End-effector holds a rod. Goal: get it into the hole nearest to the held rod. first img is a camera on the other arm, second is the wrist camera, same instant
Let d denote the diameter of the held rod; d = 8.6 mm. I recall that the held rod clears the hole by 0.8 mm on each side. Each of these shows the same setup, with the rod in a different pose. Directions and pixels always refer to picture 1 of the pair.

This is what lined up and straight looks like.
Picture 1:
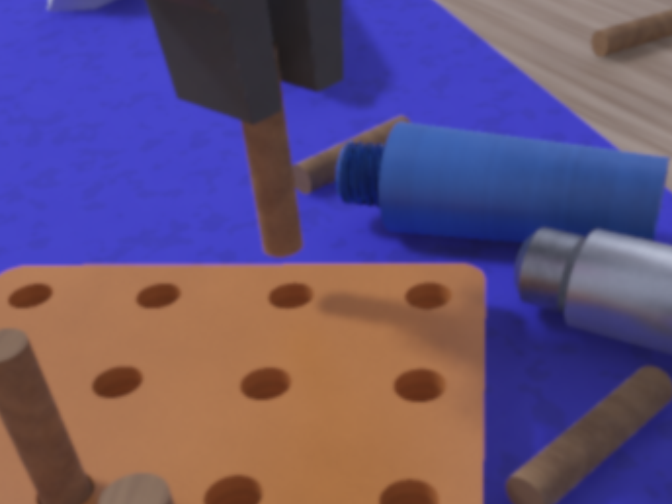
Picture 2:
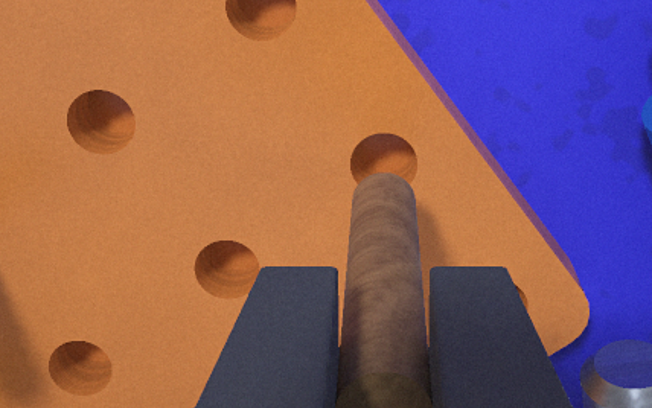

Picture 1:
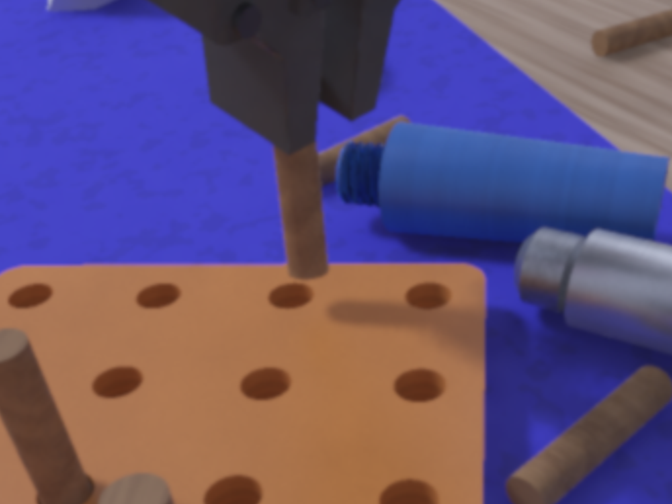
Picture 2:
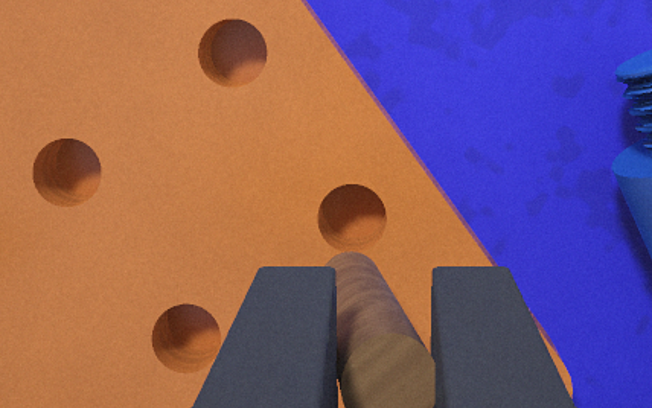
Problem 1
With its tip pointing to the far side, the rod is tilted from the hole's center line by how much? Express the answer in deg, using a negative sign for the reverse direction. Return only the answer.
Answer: -9
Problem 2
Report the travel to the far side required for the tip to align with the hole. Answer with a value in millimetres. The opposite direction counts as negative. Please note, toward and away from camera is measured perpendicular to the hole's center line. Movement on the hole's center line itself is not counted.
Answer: 5.1
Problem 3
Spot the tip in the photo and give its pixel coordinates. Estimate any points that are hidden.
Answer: (308, 271)
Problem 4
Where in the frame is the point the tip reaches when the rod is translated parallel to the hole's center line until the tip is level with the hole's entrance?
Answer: (313, 306)

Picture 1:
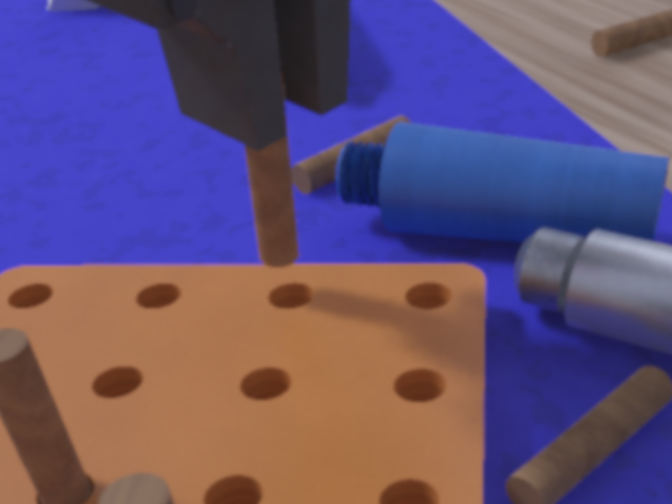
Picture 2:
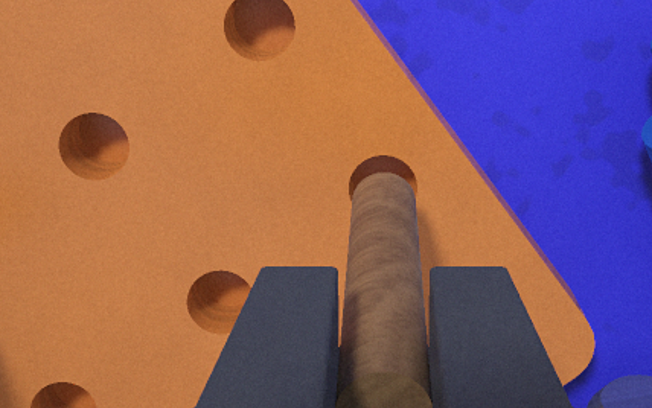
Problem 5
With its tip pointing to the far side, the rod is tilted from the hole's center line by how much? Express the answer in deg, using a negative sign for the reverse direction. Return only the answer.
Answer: 5
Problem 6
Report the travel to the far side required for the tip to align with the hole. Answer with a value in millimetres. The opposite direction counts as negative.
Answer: -1.2
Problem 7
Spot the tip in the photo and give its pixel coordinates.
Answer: (279, 255)
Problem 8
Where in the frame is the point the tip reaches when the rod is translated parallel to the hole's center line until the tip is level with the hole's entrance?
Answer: (285, 293)

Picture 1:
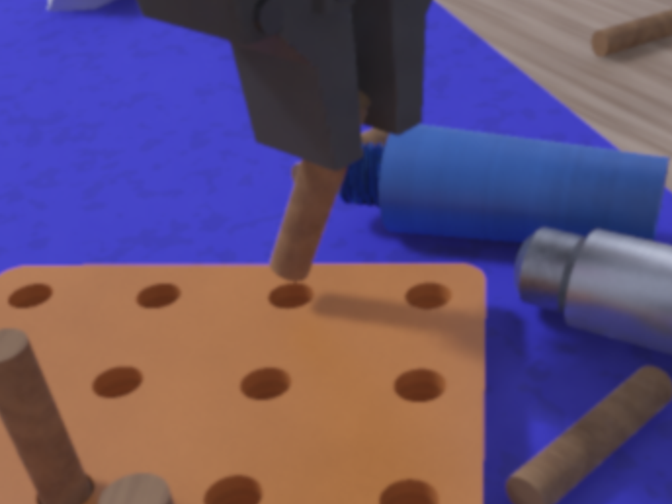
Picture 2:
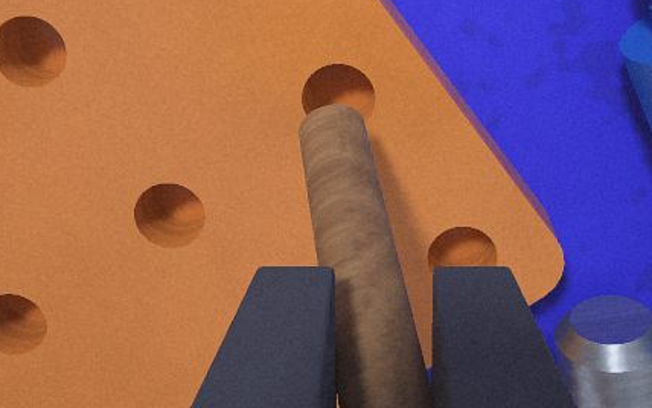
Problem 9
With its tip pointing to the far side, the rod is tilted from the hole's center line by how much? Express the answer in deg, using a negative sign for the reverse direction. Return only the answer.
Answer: 9
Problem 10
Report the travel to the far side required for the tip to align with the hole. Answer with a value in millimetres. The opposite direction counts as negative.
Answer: 1.4
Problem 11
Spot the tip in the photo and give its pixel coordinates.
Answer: (289, 267)
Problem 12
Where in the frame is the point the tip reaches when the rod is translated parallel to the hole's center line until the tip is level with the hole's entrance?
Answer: (294, 298)
